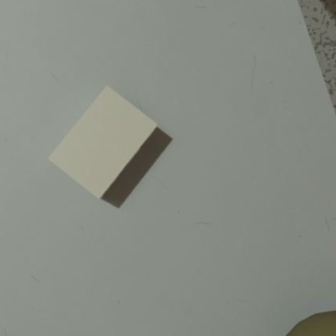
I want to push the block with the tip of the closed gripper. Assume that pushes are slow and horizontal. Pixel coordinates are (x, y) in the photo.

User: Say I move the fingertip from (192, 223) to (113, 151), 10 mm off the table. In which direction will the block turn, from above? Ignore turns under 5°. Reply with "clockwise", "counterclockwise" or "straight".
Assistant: straight
